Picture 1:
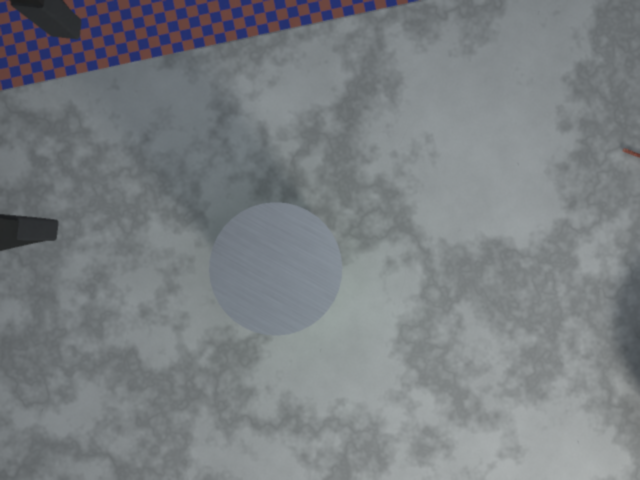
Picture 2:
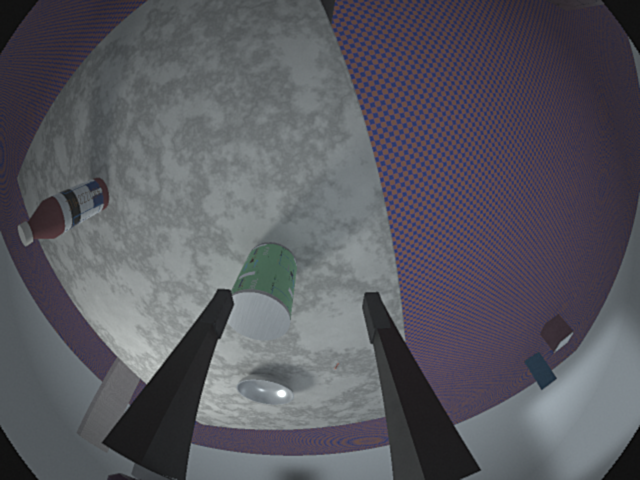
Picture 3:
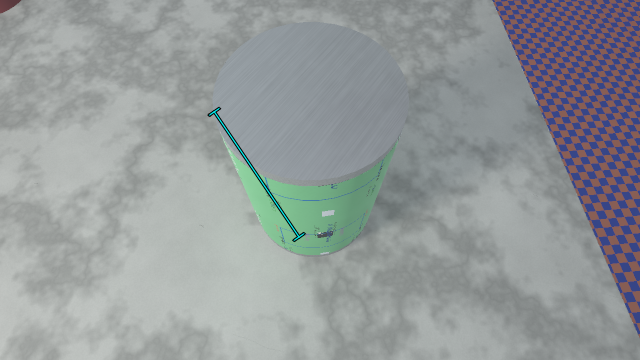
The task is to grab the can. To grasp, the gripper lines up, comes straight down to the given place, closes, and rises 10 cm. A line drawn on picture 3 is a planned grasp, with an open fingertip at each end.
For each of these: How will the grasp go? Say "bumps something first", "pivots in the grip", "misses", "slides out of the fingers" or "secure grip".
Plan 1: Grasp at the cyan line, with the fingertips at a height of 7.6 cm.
slides out of the fingers
